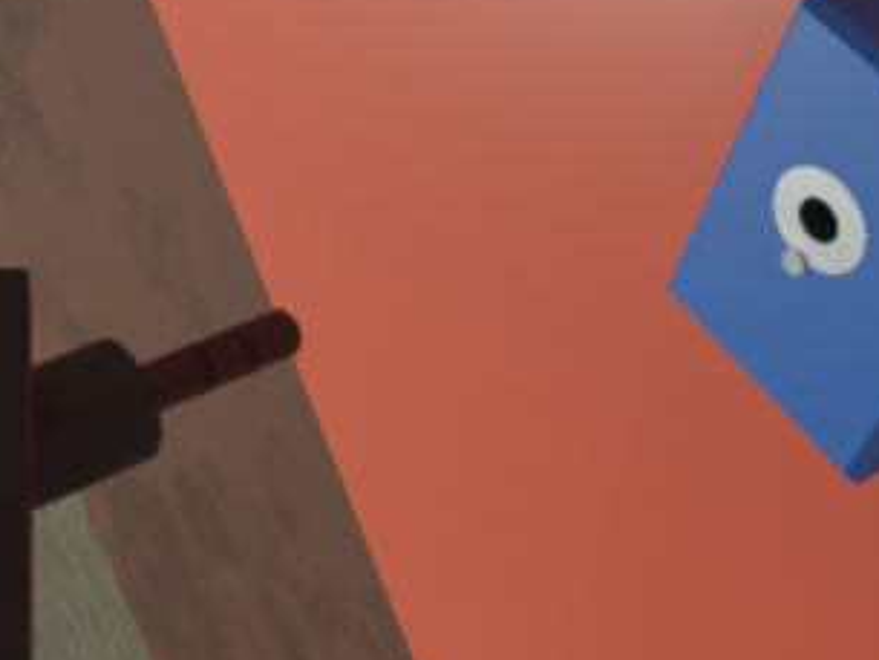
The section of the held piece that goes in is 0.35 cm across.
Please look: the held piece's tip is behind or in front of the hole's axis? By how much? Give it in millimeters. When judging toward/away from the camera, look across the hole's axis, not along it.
behind, 6.9 mm

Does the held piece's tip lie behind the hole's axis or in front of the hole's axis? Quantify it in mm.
behind, 6.9 mm
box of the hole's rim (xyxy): [798, 196, 839, 244]
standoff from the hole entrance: 38.4 mm
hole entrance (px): [819, 220]
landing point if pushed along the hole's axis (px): [712, 147]
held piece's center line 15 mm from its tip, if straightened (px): [103, 410]
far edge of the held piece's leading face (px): [282, 333]

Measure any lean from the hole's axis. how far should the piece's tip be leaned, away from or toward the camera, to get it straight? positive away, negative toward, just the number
-7°
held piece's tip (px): [291, 329]
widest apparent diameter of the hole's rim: 52 px
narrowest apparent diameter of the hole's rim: 36 px

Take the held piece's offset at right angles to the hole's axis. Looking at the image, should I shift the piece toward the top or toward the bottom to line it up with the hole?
Shift it toward the bottom of the image.
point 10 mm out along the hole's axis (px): [712, 269]
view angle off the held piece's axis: 58°
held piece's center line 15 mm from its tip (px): [112, 404]
